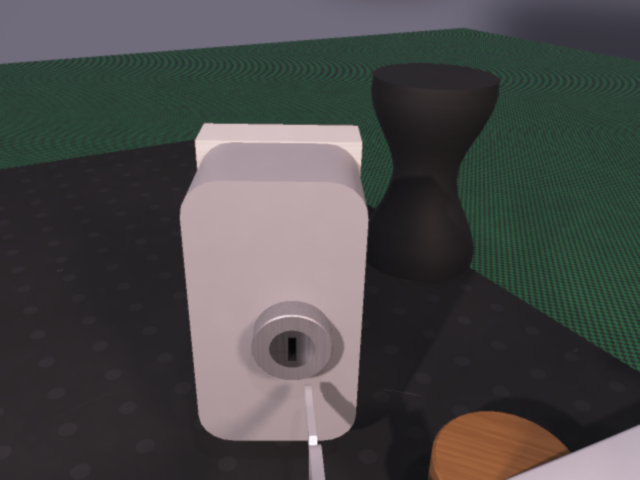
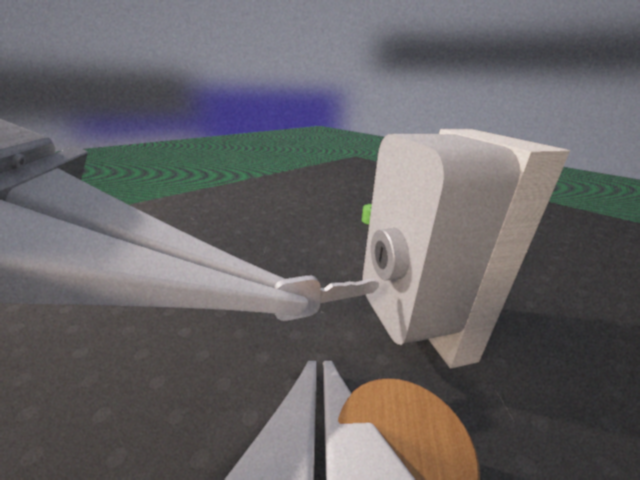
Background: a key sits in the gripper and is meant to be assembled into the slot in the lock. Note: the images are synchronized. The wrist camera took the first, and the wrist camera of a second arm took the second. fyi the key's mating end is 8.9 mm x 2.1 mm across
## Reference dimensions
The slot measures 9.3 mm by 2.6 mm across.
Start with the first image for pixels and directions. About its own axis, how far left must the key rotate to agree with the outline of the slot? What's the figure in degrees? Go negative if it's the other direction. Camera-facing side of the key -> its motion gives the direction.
-1

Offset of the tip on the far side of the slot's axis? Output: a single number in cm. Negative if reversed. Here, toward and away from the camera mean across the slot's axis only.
1.4

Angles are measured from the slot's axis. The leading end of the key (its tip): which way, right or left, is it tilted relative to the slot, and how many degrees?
Left, 4°
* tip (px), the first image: (307, 387)
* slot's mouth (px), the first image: (292, 349)
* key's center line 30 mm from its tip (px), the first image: (314, 459)
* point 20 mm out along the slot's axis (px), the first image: (290, 392)
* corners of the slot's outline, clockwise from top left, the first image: (288, 337), (296, 337), (296, 360), (288, 360)
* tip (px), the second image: (378, 284)
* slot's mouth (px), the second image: (381, 254)
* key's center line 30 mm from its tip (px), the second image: (322, 293)
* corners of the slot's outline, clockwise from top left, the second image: (381, 245), (383, 248), (380, 264), (378, 261)
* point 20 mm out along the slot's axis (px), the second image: (343, 259)
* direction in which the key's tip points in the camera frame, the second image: [0.95, -0.12, 0.29]
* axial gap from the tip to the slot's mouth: 0.2 cm
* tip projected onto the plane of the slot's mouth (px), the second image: (381, 283)
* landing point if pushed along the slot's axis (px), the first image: (307, 383)

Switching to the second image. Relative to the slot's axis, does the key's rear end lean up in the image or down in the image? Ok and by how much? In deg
down, 2°

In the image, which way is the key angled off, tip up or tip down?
Tip up
